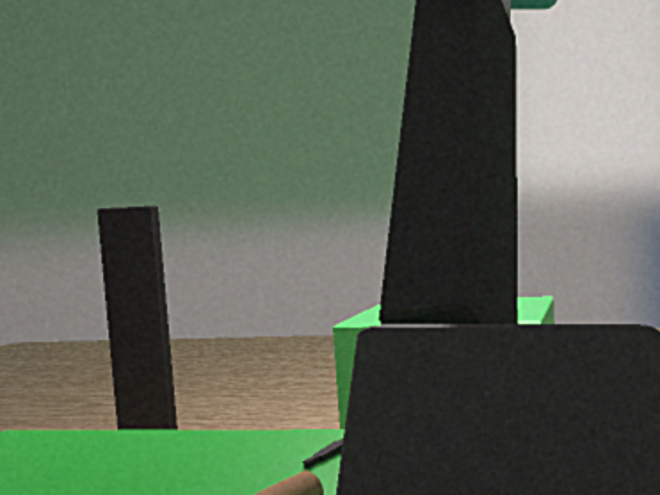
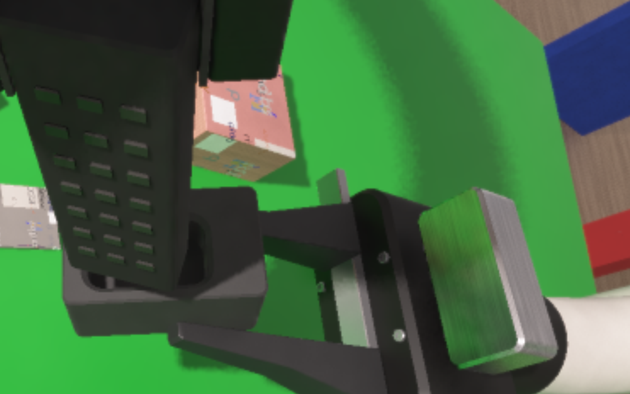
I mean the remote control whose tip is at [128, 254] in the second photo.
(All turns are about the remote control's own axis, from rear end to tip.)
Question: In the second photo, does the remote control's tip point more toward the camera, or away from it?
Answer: Away
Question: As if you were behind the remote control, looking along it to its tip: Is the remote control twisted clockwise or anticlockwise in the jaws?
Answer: Clockwise
